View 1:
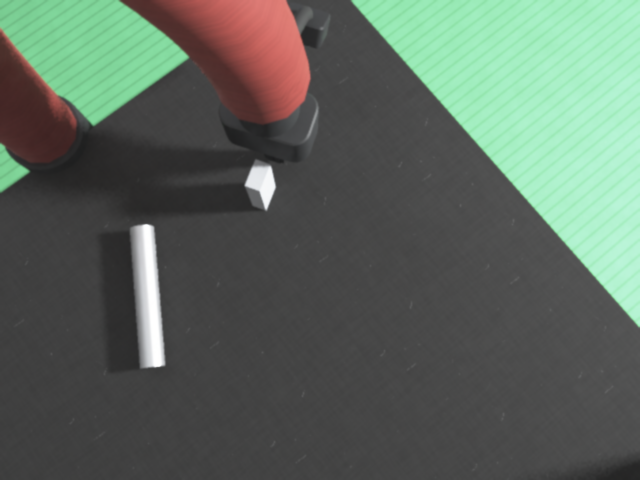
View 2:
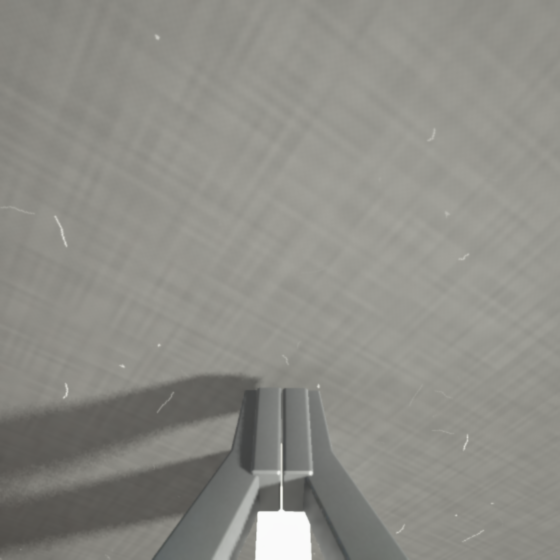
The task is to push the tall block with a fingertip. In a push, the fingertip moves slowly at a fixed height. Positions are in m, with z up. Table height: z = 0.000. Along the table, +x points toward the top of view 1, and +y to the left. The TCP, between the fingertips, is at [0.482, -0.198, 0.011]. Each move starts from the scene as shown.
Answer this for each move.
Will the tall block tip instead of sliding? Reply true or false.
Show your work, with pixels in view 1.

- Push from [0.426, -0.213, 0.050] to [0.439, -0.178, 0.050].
Center of mass: [261, 186]
Path: [287, 194] to [255, 182]
The push is 0.050 m up, and the edge of the base is 0.008 m past the center of mass.
Tipping takes table friction over about 0.2, and most tables have more.
Answer: true

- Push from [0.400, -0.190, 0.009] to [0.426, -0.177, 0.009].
Center of mass: [261, 186]
Path: [268, 226] to [257, 204]
The push is 0.009 m up, and the edge of the base is 0.015 m past the center of mass.
Tipping takes table friction over about 1.7, and most tables have less.
Answer: false

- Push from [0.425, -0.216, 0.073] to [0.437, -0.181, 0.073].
Center of mass: [261, 186]
Path: [290, 189] to [255, 177]
The push is 0.073 m up, and the edge of the base is 0.008 m past the center of mass.
Tipping takes table friction over about 0.1, and most tables have more.
Answer: true

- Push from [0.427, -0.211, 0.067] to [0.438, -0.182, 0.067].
Center of mass: [261, 186]
Path: [285, 188] to [257, 178]
The push is 0.067 m up, and the edge of the base is 0.008 m past the center of mass.
Tipping takes table friction over about 0.1, and most tables have more.
Answer: true

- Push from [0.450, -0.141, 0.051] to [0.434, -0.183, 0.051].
Center of mass: [261, 186]
Path: [219, 172] to [259, 186]
The push is 0.051 m up, and the edge of the base is 0.008 m past the center of mass.
Tipping takes table friction over about 0.2, and most tables have more.
Answer: true
